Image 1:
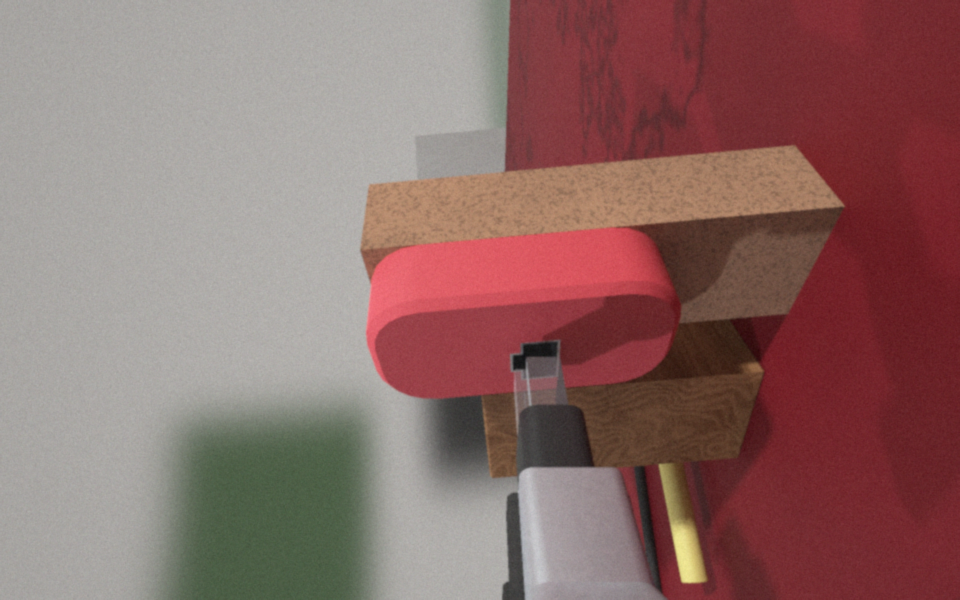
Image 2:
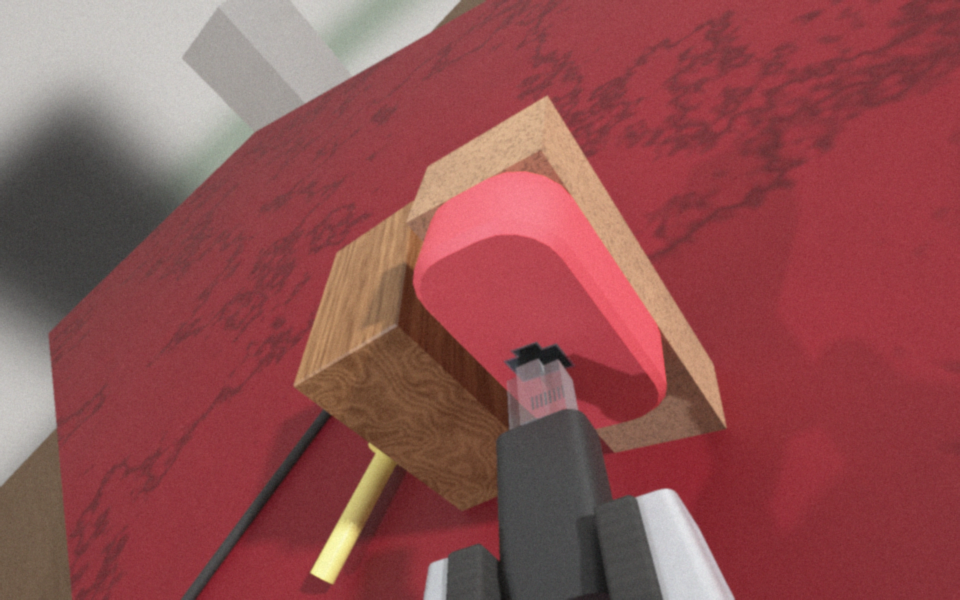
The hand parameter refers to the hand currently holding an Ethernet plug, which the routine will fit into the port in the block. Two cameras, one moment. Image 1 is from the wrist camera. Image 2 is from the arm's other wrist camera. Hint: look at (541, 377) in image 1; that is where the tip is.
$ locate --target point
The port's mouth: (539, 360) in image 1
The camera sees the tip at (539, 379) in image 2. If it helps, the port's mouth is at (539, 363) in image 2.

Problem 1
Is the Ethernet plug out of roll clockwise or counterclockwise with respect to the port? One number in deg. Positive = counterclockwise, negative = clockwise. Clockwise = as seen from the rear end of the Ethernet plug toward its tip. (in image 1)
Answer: -4

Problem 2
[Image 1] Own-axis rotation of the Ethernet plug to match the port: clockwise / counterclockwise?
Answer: counterclockwise

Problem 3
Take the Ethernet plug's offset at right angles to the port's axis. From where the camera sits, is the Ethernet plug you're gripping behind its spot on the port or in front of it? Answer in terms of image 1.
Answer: In front

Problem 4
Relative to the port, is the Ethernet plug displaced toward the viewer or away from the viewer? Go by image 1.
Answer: Toward the viewer

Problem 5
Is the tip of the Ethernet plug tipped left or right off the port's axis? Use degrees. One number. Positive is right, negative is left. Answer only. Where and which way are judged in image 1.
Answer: 1

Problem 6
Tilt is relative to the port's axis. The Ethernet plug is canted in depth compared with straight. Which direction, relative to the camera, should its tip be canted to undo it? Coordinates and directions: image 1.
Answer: Toward the camera

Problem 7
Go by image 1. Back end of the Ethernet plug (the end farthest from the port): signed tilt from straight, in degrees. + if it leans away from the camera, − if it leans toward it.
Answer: -12°
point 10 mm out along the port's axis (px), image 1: (546, 401)
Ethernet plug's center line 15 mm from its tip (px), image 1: (548, 435)
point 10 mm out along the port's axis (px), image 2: (535, 402)
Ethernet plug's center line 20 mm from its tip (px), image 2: (549, 460)
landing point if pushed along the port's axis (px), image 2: (540, 361)
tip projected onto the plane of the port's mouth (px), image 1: (538, 358)

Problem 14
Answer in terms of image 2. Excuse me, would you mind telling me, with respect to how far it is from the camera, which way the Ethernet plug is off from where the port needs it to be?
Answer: Too near the camera

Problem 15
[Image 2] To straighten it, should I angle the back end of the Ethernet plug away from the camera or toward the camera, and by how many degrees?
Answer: Away from the camera, 8 degrees

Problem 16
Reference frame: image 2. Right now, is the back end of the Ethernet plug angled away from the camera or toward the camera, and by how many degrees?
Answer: Toward the camera, 8 degrees

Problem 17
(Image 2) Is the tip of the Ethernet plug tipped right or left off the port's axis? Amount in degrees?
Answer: 8 deg left

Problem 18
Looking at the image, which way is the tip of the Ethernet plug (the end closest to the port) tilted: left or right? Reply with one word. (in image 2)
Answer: left
